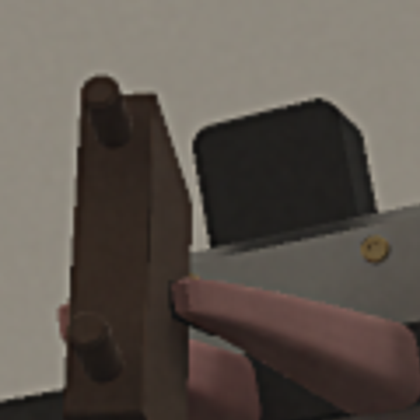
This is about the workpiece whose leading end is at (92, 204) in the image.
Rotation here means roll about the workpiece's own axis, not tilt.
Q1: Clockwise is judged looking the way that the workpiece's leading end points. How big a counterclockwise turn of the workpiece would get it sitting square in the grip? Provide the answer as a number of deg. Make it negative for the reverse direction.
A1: -5
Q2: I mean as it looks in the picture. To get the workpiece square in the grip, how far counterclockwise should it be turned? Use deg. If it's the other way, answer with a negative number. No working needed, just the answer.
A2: 5
